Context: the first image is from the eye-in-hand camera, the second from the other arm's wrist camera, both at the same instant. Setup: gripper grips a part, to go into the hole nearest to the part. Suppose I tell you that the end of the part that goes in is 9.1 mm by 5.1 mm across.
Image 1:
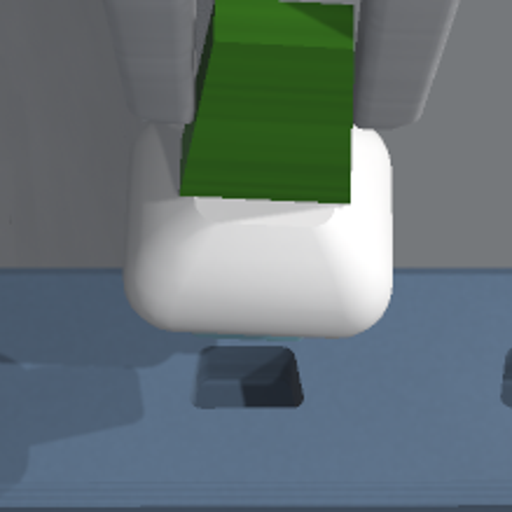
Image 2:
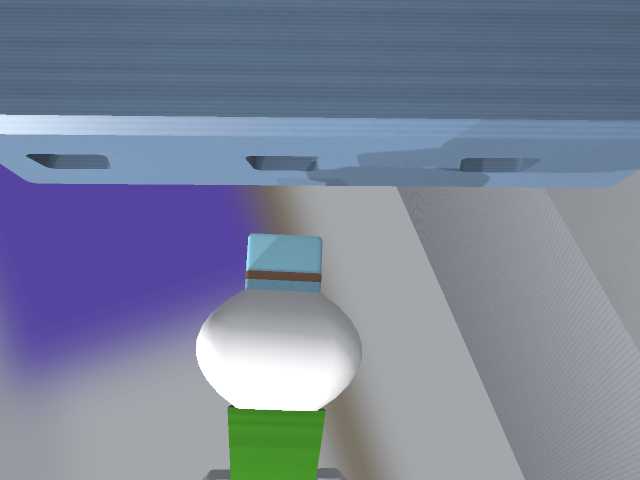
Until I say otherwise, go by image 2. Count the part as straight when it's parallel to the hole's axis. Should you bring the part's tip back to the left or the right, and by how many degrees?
The left, 2°

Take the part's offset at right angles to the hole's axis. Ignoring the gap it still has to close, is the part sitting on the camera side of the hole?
No
